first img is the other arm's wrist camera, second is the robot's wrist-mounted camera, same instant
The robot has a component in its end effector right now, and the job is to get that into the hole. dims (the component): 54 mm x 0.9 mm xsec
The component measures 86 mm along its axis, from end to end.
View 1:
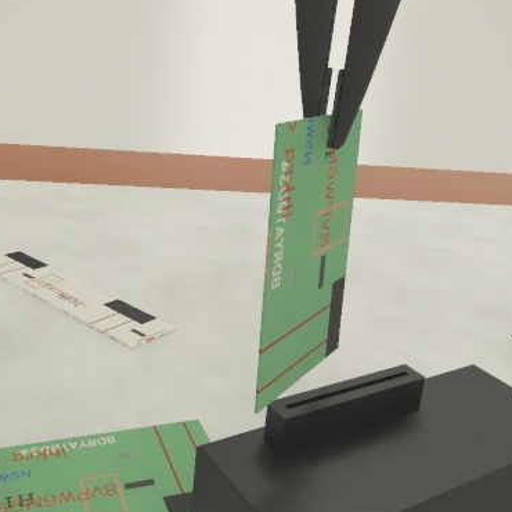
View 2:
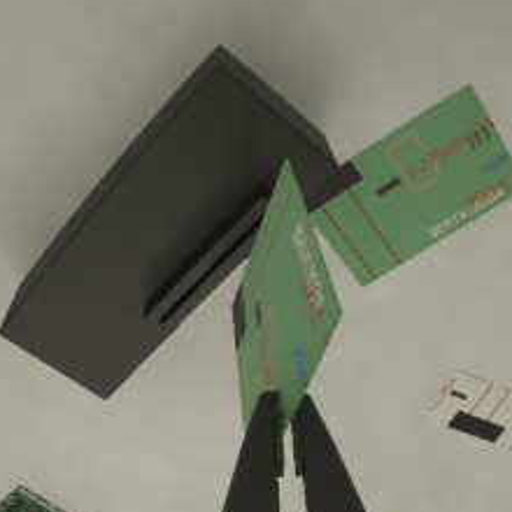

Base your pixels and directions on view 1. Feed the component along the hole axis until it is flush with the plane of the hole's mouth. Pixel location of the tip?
[296, 405]

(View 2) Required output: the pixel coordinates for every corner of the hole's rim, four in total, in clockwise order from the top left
[263, 213], [268, 217], [162, 324], [157, 321]

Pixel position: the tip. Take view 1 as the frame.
[300, 377]

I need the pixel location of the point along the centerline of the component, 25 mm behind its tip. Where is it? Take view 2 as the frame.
[265, 274]

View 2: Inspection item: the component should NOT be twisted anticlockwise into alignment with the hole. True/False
True

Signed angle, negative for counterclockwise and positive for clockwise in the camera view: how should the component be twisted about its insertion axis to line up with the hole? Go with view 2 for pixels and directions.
24.4°

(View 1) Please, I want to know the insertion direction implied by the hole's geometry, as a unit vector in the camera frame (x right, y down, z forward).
[-0.09, 0.96, 0.26]

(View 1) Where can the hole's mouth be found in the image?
[350, 389]

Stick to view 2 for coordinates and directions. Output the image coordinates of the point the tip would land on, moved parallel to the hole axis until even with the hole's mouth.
[256, 222]

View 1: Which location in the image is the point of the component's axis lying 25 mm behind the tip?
[306, 306]

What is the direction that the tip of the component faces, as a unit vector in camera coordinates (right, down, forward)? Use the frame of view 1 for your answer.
[-0.06, 0.97, 0.25]

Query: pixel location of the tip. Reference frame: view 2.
[258, 236]

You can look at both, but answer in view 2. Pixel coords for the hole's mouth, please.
[210, 271]

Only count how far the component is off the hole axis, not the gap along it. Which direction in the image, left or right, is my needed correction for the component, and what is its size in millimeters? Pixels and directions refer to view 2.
Left, 16.1 mm

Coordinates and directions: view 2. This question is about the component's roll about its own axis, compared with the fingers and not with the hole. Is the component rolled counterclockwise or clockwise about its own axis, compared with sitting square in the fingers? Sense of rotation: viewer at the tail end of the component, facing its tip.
clockwise

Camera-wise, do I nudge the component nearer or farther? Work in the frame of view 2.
farther

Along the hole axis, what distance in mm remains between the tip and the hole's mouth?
10.3 mm

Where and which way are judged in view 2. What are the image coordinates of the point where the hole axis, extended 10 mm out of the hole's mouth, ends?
[210, 285]

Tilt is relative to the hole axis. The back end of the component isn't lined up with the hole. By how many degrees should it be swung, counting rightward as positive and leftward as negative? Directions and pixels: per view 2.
-1.9°

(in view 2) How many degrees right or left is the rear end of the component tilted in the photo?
1.9° right.
